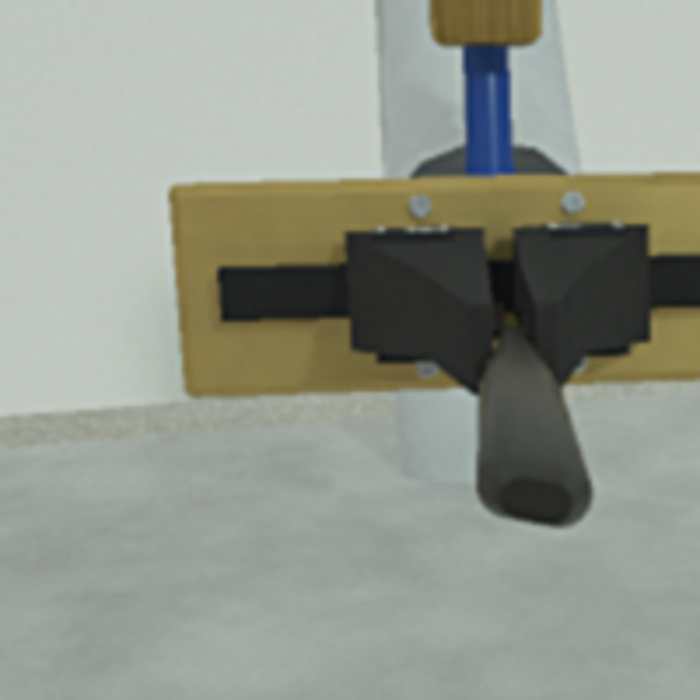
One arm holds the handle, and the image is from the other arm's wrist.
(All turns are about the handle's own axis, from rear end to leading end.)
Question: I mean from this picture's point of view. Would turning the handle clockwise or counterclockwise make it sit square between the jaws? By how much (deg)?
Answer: counterclockwise, 14°
